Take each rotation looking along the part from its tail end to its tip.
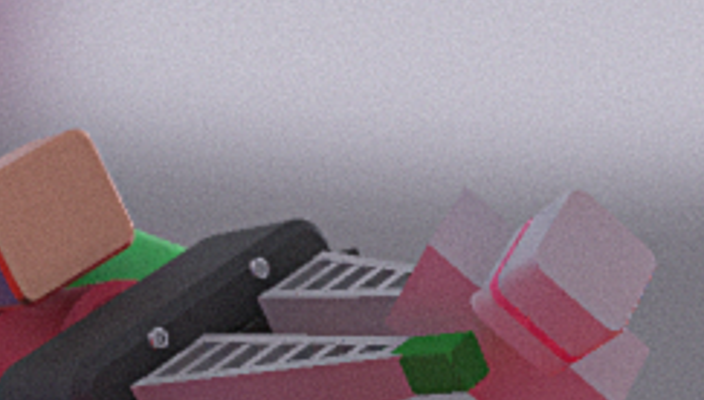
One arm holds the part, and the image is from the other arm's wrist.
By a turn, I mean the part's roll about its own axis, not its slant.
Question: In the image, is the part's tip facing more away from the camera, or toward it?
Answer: toward
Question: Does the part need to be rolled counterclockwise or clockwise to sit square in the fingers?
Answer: counterclockwise
